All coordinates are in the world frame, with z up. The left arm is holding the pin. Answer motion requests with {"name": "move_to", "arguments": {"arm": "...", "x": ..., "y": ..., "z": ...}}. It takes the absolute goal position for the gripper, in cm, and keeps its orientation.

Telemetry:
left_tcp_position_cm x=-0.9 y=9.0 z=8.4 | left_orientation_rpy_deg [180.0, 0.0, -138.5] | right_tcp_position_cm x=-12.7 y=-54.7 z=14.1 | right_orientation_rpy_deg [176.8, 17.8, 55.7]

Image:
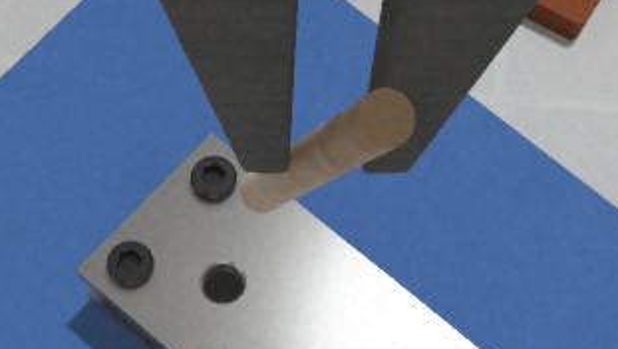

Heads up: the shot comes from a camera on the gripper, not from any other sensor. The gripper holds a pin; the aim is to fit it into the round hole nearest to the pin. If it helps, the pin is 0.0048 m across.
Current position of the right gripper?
x=-12.7 y=-54.7 z=14.1
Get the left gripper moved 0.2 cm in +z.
{"name": "move_to", "arguments": {"arm": "left", "x": -0.9, "y": 9.0, "z": 8.6}}
